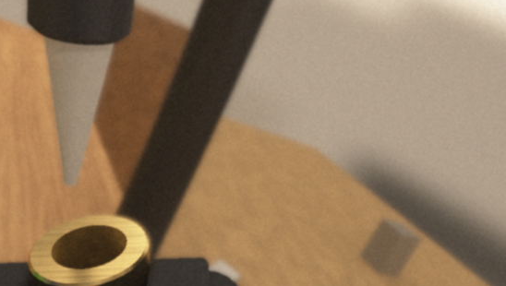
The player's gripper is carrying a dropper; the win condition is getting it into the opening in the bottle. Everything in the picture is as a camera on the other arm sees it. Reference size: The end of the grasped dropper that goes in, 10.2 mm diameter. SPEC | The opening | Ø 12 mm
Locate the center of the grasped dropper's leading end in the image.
[70, 182]
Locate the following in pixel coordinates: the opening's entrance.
[89, 245]
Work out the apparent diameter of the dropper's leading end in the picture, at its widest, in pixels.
13 px
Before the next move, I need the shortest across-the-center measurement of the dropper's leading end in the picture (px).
7 px
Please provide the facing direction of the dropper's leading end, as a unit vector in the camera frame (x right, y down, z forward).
[-0.18, 0.90, 0.40]
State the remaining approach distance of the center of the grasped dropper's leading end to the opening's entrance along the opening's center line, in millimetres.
8.3 mm
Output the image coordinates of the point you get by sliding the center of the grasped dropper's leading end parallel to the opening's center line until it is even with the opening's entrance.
[75, 225]
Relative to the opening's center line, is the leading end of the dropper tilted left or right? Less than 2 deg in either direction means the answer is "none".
left
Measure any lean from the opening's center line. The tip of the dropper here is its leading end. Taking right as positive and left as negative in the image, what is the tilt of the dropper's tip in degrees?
-8°
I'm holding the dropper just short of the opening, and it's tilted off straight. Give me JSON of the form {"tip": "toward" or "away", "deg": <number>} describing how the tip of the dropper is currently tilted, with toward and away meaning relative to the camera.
{"tip": "away", "deg": 9}
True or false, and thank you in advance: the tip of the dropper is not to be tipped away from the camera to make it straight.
True
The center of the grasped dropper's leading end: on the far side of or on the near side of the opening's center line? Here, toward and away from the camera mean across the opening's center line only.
far side
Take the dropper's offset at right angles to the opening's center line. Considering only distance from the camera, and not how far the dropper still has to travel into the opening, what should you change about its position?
Move it closer to the camera
